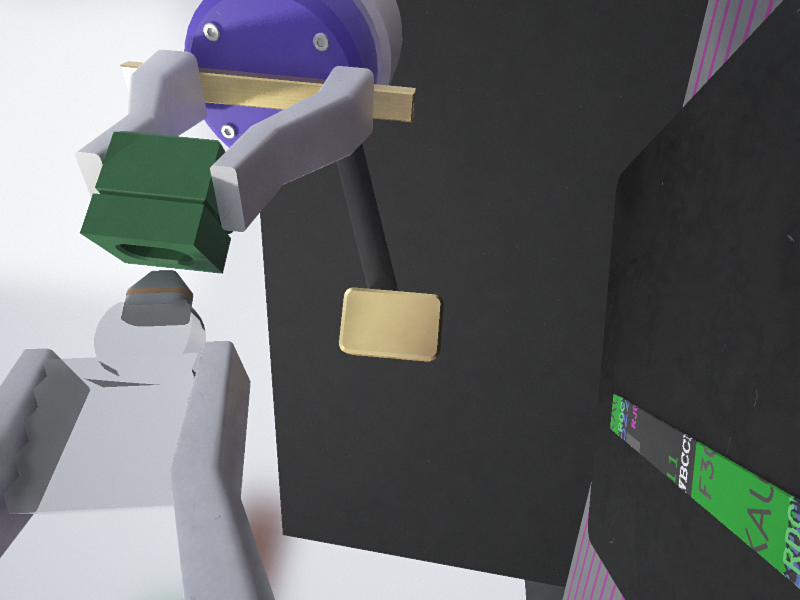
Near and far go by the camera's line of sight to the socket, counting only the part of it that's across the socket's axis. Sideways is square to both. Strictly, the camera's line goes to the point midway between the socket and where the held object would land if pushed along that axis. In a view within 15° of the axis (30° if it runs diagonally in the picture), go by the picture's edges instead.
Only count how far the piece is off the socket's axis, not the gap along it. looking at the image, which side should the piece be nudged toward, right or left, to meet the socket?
left
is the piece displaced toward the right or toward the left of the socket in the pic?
toward the right
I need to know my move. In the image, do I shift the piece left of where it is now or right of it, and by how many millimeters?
Left of it, 2.3 mm
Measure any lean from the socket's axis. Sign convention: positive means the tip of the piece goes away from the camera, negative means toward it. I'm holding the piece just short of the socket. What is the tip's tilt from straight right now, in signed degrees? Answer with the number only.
12
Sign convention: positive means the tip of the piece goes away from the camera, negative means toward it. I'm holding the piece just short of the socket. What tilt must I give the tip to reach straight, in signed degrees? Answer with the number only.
-12
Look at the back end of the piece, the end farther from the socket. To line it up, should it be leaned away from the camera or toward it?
Away
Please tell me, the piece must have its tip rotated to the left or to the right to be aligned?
To the right.
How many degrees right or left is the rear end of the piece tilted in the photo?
4° right.
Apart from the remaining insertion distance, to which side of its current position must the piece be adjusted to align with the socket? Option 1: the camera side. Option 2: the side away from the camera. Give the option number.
1
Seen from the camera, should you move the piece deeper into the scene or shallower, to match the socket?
Shallower
